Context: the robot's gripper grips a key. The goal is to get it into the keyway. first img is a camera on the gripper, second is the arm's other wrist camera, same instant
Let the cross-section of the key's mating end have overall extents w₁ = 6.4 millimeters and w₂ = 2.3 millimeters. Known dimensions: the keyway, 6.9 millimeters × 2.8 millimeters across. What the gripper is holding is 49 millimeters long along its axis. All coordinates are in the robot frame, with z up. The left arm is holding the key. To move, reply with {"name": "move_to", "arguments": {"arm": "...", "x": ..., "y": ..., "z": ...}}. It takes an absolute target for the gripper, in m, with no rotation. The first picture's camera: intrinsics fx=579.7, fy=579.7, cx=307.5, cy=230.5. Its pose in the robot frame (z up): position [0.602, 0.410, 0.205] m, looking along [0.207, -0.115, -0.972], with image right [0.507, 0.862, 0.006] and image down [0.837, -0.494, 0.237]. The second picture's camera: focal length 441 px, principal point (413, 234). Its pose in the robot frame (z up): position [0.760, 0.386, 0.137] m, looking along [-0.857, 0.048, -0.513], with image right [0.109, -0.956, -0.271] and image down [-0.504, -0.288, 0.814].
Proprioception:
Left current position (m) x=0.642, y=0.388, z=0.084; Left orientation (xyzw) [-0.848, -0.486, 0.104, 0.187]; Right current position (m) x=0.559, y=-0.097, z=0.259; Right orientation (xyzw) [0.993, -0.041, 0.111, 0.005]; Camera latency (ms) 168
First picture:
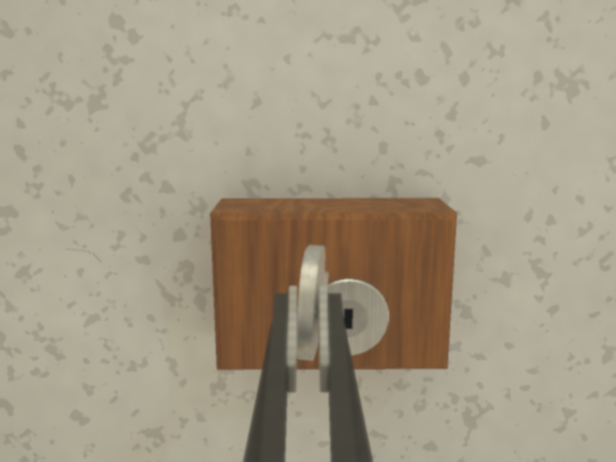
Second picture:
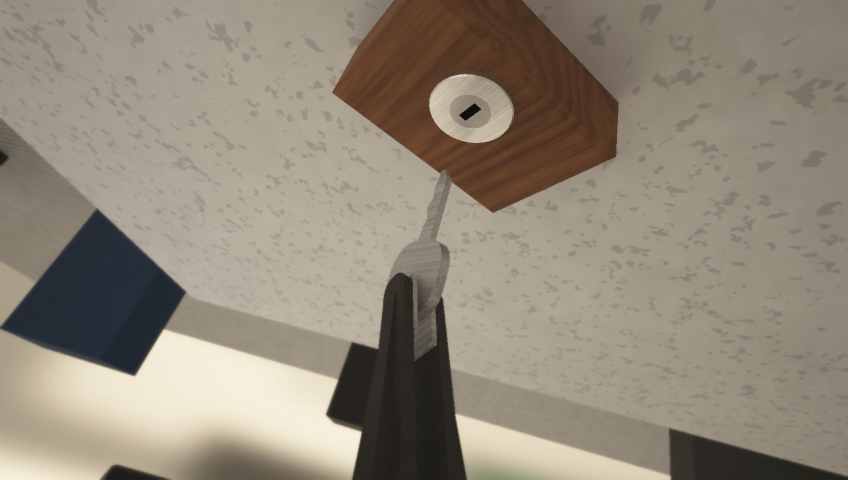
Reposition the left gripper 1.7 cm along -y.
{"name": "move_to", "arguments": {"arm": "left", "x": 0.642, "y": 0.371, "z": 0.084}}

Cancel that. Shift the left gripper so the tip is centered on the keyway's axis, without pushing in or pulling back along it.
{"name": "move_to", "arguments": {"arm": "left", "x": 0.661, "y": 0.386, "z": 0.084}}
